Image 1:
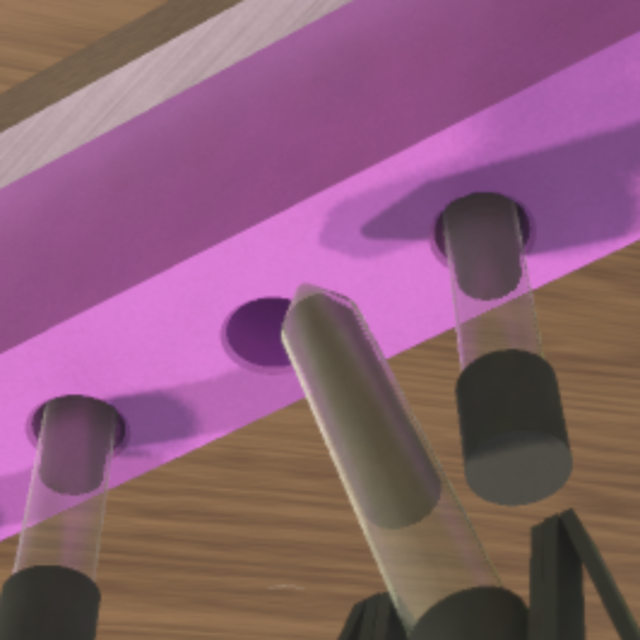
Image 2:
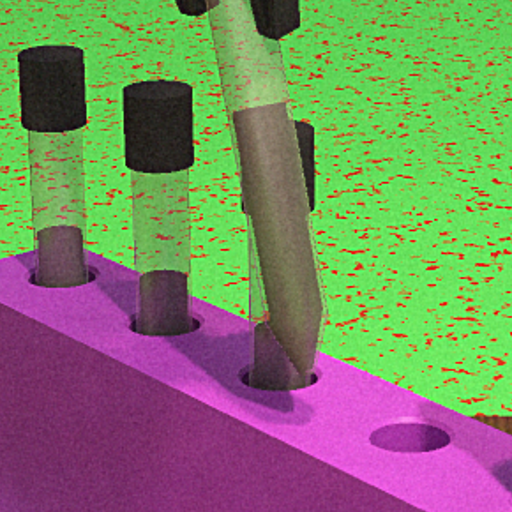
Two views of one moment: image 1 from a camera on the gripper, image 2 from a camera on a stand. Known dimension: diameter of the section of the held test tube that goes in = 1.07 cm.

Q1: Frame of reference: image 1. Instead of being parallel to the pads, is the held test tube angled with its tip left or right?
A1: Left
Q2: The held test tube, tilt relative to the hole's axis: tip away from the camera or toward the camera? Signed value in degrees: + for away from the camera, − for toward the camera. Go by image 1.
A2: 9
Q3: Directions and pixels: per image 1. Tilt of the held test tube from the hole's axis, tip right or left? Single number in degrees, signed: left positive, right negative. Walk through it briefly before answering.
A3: Tip at (305, 291)
50 mm back along its center line: (414, 522)
If it were straight, that would be at (306, 583)
The difference has a component of 106.1 px right
At about 9.36 px/mm, that's 106.1 / 9.36 = 11.3 mm
Its back end leans asin(11.3 / 50) = 13° that way, so its tip points left
=> 13
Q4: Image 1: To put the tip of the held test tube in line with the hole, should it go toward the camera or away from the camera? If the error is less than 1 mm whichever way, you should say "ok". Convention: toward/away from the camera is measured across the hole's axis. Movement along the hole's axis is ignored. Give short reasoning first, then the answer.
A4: Image 1: tip at (305, 291), hole at (273, 336)
Image 2: tip at (307, 373), hole at (409, 434)
Let g be the gap along the axis, d the offset away from image 1's camera, and s the offset to the right in image 1
s ≈ 4.3 mm
In image 1 it looks -6.2 mm out along the axis: 0.65 g + 0.76 d - 0.01 s = -6.2
In image 2 it looks 10.0 mm out along the axis: 0.91 g + 0.06 d + 0.4 s = 10.0
Solving: g = 10.2 mm, d = -16.8 mm
=> Away
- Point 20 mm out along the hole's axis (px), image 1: (271, 432)
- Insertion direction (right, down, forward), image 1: [-0.13, -0.66, 0.74]
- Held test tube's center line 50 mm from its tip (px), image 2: (253, 80)
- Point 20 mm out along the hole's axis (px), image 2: (411, 324)
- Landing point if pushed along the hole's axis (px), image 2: (307, 428)
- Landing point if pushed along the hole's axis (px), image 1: (305, 245)
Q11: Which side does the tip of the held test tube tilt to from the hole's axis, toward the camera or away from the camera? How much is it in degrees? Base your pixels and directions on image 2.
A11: Toward, 12°
